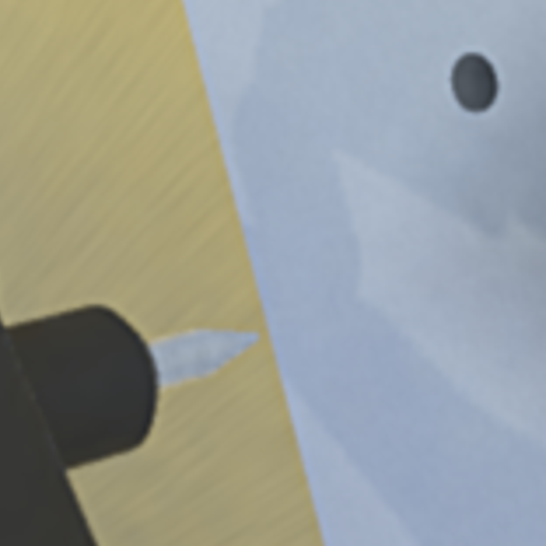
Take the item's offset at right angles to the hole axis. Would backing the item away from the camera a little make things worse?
Yes

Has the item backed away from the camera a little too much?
Yes

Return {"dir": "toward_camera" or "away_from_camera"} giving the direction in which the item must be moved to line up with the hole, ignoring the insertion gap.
{"dir": "toward_camera"}

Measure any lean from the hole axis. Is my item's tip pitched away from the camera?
Yes.

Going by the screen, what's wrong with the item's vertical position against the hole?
It's low

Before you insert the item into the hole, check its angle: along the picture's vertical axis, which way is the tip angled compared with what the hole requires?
Down
